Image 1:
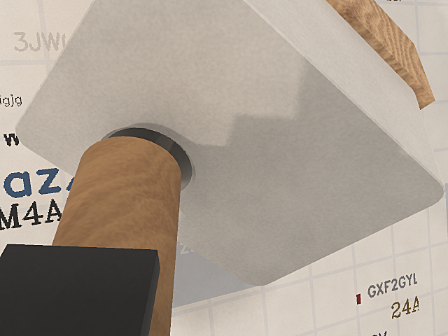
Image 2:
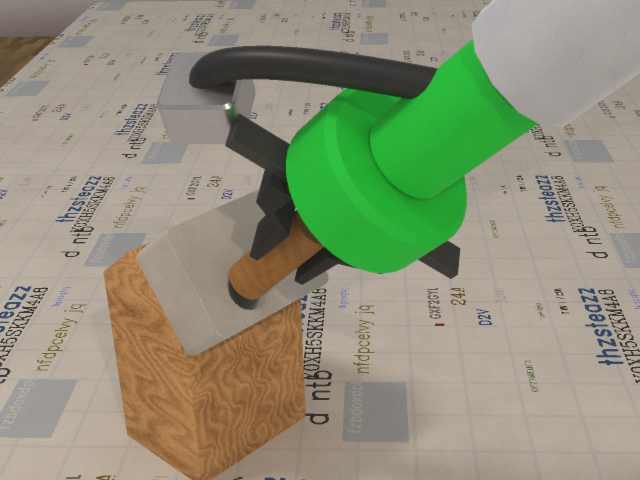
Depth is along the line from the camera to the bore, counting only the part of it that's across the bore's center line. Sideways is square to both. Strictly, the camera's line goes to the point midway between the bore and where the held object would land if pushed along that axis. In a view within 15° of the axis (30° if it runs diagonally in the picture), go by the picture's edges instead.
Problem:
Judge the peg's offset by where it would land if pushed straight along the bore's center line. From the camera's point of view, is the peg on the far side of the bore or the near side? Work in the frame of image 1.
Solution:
The near side

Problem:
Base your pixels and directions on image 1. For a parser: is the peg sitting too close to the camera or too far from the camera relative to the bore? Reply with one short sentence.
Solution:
It is too close to the camera.

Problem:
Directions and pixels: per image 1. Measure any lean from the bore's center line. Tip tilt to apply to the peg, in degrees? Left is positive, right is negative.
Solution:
-9°

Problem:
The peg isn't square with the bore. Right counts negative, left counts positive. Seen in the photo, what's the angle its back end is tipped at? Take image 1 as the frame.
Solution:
-9°

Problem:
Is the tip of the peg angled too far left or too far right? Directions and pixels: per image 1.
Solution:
Too far left

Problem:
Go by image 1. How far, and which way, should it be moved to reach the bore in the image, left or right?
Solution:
2 mm right

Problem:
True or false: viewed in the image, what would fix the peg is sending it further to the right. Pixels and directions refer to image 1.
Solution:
True
